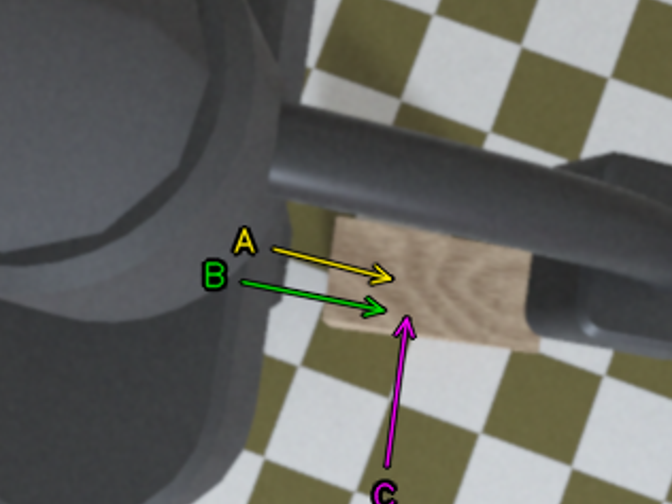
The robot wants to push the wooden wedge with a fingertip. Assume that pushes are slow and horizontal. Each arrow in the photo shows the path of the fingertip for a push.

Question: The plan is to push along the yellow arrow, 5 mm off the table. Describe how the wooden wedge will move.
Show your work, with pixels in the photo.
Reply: The push goes from (273, 249) to (390, 278).
In the photo, it goes mostly right.
The center of mass is at (412, 284).
The push's line passes through the center of mass.
Pushing right, through the center of mass, slides it with almost no turn.
Answer: It slides along with almost no turn.
